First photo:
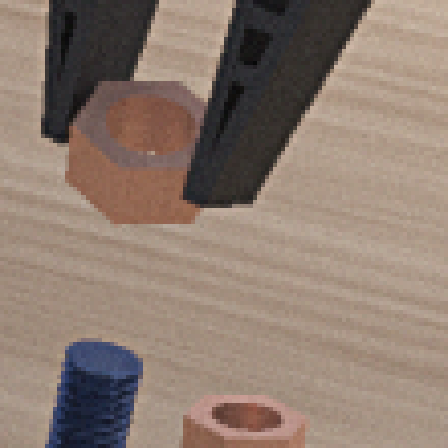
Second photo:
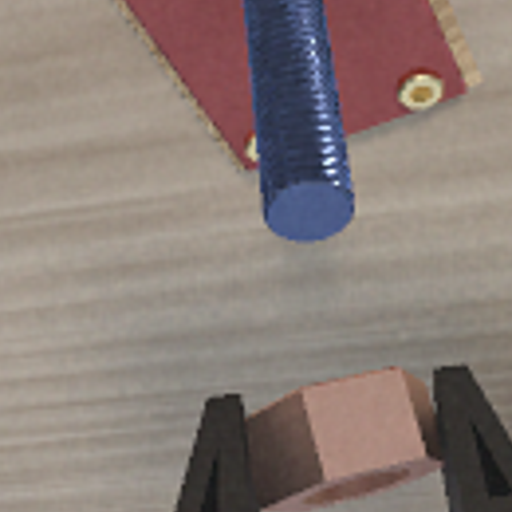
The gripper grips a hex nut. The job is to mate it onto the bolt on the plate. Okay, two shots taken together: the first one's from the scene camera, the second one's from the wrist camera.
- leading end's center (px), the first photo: (142, 180)
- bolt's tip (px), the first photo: (104, 356)
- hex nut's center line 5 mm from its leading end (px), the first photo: (147, 147)
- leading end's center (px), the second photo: (333, 399)
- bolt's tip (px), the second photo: (309, 214)
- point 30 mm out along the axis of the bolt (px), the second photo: (341, 468)
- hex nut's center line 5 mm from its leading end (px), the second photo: (347, 450)
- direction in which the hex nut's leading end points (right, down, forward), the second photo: [-0.26, -0.91, 0.31]
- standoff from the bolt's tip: 22.8 mm
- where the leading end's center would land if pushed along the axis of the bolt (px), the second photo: (309, 214)
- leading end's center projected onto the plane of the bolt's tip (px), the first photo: (105, 356)
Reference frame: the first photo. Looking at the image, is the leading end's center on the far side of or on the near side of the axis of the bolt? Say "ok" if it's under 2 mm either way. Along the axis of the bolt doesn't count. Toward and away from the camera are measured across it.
ok
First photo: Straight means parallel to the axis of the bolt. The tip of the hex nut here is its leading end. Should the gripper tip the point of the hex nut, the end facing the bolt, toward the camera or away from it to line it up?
Toward the camera
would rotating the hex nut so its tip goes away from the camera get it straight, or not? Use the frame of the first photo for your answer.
no
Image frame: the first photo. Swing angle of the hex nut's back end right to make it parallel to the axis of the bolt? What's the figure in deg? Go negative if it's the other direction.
3
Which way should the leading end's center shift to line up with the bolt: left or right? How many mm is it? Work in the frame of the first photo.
0.0 mm
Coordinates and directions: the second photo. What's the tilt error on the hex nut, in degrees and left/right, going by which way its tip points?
8° left
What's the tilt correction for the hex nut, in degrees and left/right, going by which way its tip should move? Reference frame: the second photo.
8° right
